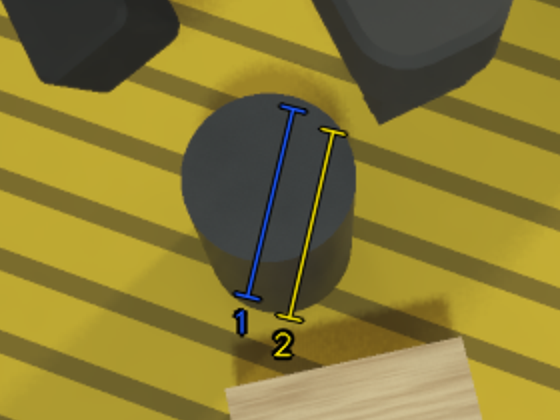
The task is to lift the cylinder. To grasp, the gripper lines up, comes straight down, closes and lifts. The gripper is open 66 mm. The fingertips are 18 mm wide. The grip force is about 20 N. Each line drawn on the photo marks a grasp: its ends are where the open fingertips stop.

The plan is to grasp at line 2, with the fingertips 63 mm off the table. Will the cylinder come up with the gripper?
Yes.
